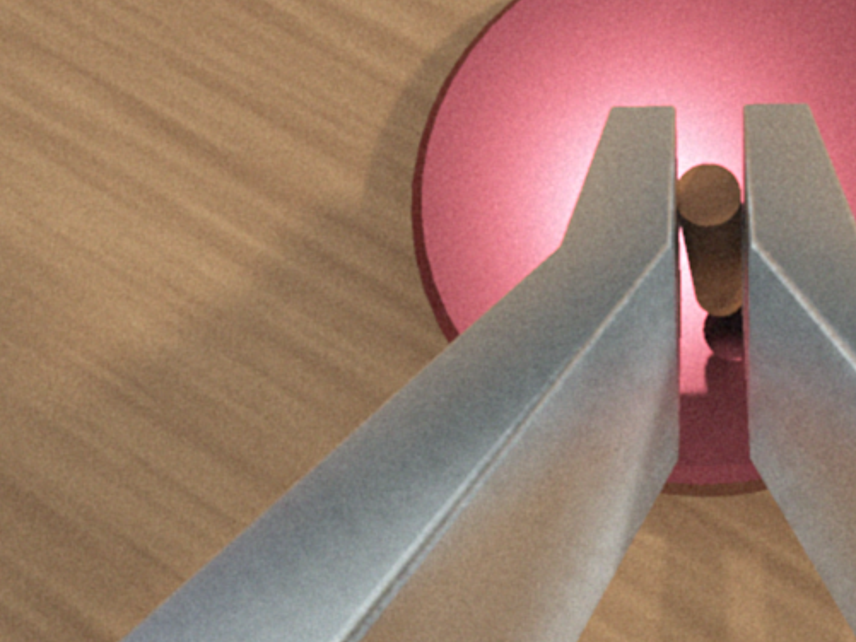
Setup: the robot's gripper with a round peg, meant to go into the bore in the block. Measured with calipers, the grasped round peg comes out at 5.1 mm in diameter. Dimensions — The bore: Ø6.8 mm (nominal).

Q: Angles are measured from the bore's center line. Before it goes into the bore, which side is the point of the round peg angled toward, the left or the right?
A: It's angled toward the right.

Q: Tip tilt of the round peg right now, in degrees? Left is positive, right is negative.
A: -2°

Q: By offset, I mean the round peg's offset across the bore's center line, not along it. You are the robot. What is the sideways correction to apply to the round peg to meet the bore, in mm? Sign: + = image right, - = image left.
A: +1.5 mm

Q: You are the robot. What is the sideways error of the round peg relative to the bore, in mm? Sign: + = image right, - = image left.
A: -1.5 mm

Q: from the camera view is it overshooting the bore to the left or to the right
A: to the left
